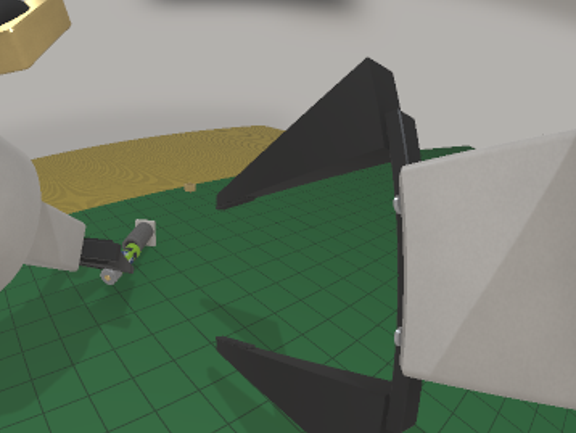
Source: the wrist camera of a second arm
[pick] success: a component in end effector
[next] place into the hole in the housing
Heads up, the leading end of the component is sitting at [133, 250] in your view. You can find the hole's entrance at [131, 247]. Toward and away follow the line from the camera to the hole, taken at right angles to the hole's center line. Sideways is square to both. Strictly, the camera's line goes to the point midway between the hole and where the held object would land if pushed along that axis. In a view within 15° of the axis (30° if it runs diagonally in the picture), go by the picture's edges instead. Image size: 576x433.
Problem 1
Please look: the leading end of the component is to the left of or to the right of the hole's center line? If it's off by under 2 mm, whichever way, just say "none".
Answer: Right
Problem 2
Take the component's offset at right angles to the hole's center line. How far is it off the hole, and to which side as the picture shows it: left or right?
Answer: 3.4 mm to the right
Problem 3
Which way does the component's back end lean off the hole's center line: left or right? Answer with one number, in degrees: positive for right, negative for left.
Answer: -3
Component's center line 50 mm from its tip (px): [108, 277]
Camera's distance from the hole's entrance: 34.7 cm
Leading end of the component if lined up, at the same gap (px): [127, 252]
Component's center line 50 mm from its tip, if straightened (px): [111, 279]
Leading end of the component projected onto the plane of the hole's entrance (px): [137, 245]
